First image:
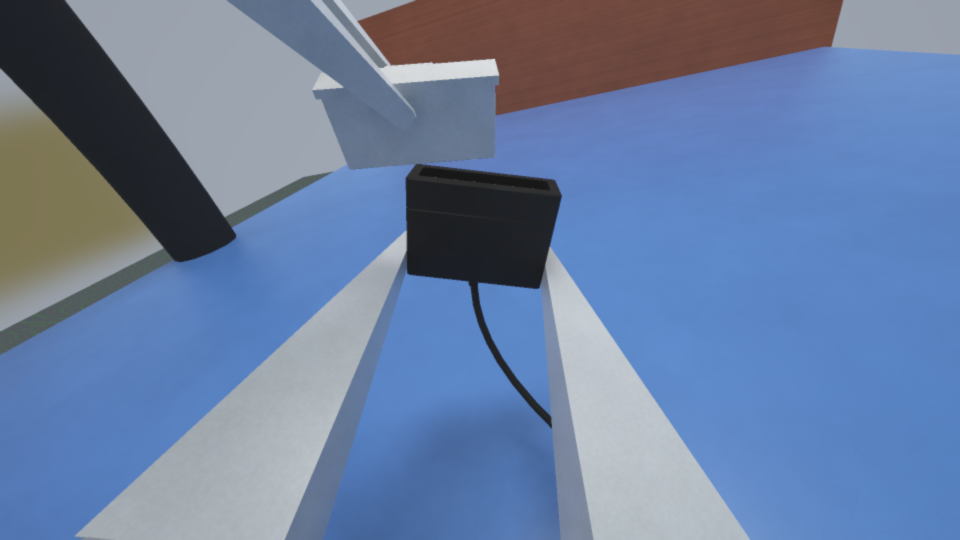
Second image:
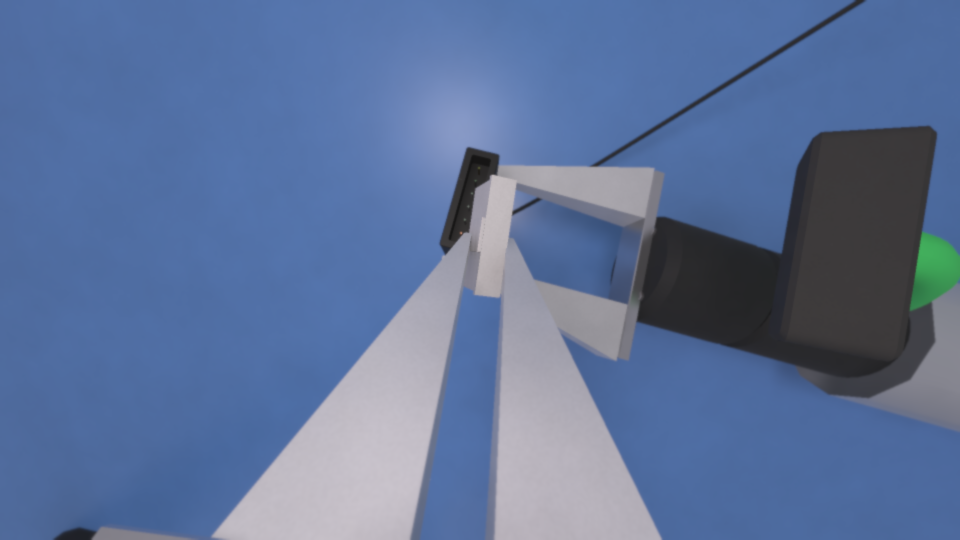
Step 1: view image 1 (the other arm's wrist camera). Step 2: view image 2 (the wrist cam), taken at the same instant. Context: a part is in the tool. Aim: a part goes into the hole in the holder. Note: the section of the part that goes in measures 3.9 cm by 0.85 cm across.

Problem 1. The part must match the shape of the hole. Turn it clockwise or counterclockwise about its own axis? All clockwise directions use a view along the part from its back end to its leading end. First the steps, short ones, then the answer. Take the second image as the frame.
Across its leading end, its midline runs from [471, 287] to [485, 189]
Matched to the hole, that would run from [465, 285] to [492, 191]
So it's rolled about 8° counterclockwise
Answer: Clockwise
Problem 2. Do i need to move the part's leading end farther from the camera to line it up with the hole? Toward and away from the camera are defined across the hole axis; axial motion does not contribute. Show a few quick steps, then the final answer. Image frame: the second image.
The second image: leading end at [478, 238], hole at [470, 198]
The first image: leading end at [423, 155], hole at [485, 178]
Let g be the gap along the axis, d the offset away from the second image's camera, and s the offset to the right in the second image
s ≈ 2.8 mm
In the second image it looks -15.6 mm out along the axis: 0.34 g + 0.94 d - 0.03 s = -15.6
In the first image it looks 4.2 mm out along the axis: 0.95 g + 0.09 d - 0.29 s = 4.2
Solving: g = 7.1 mm, d = -19.1 mm
Answer: Yes
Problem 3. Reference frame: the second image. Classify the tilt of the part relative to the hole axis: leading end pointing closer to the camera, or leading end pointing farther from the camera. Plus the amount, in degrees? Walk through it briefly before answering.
Leading end at [478, 238]
20 mm back along its center line: [495, 237]
If it were straight, that would be at [478, 224]
The difference has a component of 12.3 px closer to the camera
At about 2.87 px/mm, that's 12.3 / 2.87 = 4.3 mm
Its back end leans asin(4.3 / 20) = 12° that way, so its leading end points farther from the camera
Answer: Farther, 12°
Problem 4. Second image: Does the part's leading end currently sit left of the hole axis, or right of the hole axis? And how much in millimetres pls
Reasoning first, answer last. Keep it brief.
Leading end at [478, 238], hole at [470, 198]
Gap along the axis ≈ 7.0 mm
Pushed straight in, it lands at [478, 242]
Its miss has a component of 6.6 px right
Scale that way ≈ 2.38 px/mm
Offset = 6.6 / 2.38 = 2.8 mm
Answer: Right, 2.8 mm
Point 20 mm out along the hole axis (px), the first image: [493, 106]
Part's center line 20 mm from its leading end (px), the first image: [407, 76]
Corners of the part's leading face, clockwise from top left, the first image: [353, 152], [492, 140], [496, 158], [348, 170]
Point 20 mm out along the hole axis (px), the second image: [468, 179]
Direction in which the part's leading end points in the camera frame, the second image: [-0.29, -0.07, 0.96]
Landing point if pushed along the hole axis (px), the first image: [422, 180]
